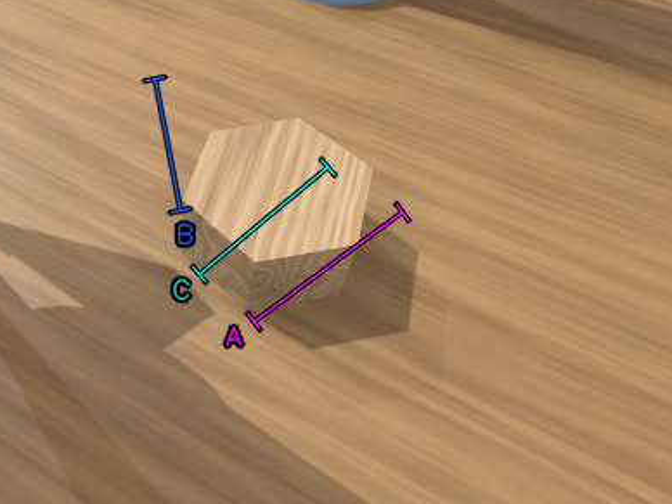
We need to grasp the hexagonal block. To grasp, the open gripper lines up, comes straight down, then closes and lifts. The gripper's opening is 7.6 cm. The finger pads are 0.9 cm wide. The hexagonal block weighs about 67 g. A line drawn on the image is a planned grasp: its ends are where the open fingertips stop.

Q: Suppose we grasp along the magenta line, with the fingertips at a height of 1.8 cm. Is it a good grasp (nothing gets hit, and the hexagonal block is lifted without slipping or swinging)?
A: No
